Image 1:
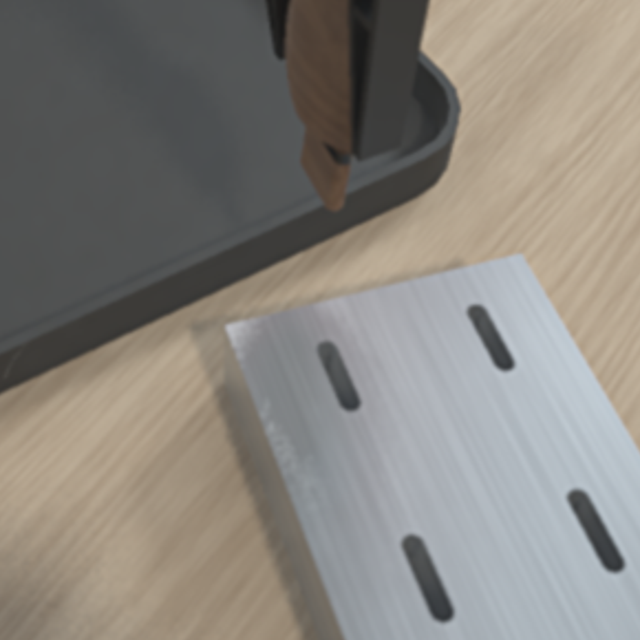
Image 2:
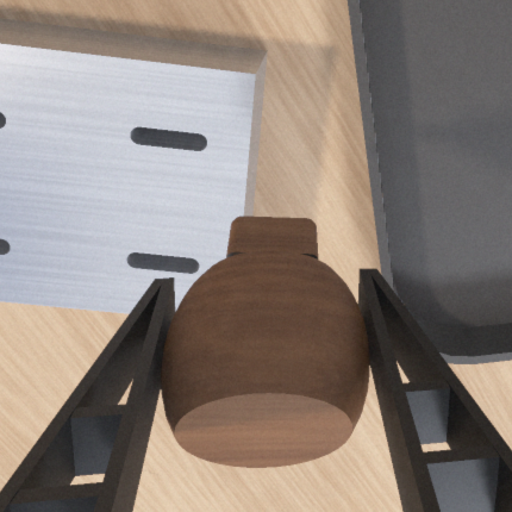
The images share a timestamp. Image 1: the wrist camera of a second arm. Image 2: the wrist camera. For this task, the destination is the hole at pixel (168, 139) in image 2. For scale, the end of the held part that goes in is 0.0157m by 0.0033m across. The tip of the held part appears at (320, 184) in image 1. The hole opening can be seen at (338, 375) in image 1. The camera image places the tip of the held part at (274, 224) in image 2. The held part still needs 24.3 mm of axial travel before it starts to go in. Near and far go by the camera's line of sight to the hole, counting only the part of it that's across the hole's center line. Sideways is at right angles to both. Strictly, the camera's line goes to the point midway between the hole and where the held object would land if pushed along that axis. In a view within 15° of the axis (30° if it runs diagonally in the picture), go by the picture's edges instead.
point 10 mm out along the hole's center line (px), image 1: (343, 344)
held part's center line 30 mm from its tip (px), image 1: (345, 42)
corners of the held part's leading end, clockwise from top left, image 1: (298, 161), (314, 158), (344, 208), (328, 211)
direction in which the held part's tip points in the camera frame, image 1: [-0.05, 0.66, 0.75]
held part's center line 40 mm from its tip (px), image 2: (266, 409)
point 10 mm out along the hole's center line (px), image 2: (155, 158)
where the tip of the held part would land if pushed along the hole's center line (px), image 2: (287, 168)
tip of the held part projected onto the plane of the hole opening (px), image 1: (311, 268)
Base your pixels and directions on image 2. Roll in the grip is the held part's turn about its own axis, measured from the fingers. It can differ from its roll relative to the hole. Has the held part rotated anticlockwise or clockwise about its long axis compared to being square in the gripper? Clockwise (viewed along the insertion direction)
clockwise
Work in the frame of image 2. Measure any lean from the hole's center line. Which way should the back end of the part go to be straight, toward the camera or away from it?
Toward the camera, by 3°.
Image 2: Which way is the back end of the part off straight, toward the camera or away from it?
Away from the camera, by 3°.
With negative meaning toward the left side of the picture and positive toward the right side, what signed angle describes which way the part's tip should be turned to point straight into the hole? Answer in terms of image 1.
+2°
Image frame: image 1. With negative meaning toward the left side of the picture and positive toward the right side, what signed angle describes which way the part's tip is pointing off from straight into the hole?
-2°
